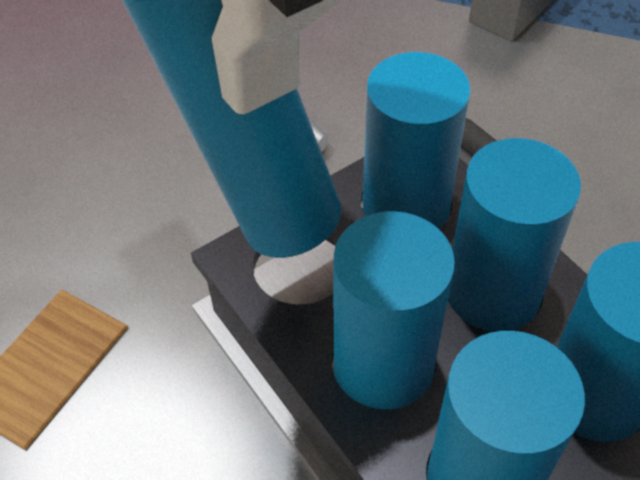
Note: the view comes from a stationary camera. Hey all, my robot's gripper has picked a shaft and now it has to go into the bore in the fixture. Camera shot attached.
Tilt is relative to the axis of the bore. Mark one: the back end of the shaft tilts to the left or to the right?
left

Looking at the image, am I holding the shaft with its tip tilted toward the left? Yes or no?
No

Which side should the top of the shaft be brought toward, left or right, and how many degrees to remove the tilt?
Right, 15°

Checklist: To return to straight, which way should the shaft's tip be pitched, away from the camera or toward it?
The tip should be pitched 7° away from the camera.

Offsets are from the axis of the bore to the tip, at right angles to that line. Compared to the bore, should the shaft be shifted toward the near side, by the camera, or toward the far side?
Toward the far side, 2.6 mm.

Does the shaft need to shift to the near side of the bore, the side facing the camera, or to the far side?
far

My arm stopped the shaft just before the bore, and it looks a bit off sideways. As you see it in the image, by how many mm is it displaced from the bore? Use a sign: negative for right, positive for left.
+1.5 mm

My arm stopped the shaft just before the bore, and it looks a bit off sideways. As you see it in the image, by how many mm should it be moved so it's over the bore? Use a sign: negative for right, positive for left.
-1.5 mm
